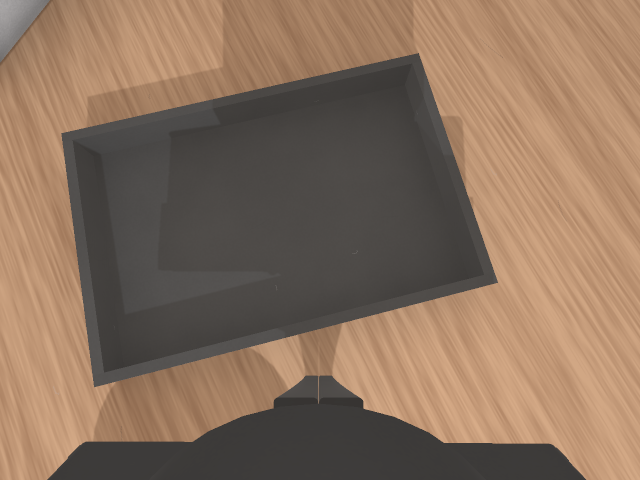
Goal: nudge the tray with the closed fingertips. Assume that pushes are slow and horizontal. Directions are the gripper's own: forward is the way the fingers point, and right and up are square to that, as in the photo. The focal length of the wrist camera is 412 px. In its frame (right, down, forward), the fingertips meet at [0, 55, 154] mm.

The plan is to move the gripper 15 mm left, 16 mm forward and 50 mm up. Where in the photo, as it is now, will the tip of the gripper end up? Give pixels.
[283, 247]

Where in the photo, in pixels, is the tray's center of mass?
[274, 214]

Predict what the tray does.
It slides along with almost no turn.
